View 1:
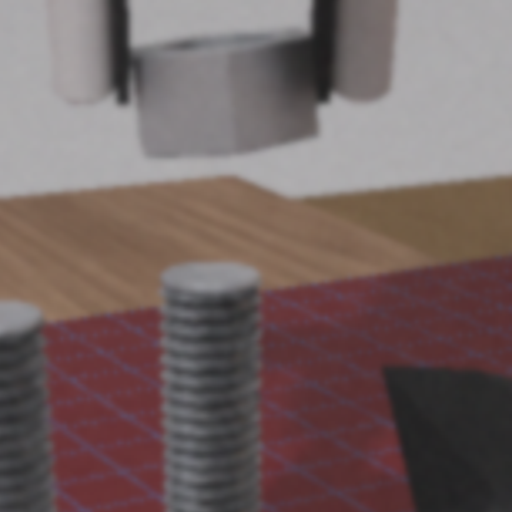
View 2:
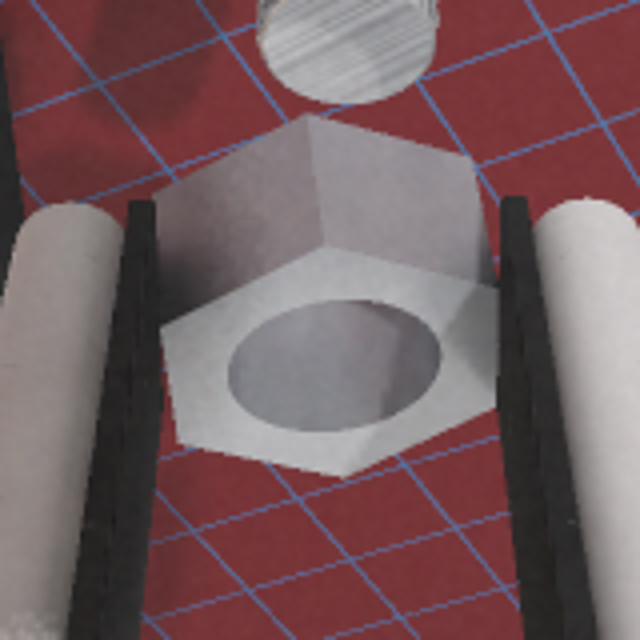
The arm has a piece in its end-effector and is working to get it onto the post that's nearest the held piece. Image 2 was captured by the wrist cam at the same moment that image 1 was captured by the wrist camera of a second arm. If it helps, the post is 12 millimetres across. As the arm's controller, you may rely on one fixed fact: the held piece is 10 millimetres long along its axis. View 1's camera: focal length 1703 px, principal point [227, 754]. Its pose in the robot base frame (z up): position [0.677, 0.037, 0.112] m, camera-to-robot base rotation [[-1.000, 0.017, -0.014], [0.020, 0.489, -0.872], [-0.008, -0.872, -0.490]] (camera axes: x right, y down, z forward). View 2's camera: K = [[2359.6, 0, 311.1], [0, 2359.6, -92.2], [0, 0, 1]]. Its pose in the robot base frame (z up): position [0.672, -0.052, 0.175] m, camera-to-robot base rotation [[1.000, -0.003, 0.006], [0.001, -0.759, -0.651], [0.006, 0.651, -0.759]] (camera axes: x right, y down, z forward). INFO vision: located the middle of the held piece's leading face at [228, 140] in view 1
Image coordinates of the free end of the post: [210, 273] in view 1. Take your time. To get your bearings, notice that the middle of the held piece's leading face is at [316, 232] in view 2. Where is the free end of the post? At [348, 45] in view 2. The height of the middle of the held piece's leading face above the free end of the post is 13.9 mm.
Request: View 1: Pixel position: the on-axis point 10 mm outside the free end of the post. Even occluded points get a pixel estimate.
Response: [209, 181]

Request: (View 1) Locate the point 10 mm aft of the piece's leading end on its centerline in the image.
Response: [218, 43]

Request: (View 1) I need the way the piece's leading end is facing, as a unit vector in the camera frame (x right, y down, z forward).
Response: [0.10, 0.88, 0.47]

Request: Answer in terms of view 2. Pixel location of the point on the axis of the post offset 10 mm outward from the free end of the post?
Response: [351, 158]

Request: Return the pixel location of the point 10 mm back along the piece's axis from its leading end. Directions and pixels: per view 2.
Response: [334, 365]

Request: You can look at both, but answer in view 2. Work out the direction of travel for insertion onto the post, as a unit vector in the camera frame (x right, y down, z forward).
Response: [-0.01, -0.65, 0.76]

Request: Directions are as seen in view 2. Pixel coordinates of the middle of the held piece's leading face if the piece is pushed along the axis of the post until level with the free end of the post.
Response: [314, 72]

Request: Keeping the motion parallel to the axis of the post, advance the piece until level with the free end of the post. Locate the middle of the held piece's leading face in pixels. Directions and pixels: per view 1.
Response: [228, 267]

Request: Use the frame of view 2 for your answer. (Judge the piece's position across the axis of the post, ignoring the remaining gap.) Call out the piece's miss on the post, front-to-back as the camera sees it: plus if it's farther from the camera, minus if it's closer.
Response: +2 mm

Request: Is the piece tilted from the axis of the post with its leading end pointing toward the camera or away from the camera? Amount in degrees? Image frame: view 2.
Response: Toward, 2 deg

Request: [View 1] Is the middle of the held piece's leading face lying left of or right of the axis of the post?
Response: Right

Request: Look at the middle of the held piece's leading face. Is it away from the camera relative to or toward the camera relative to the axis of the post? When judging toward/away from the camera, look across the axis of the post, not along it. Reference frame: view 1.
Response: Away
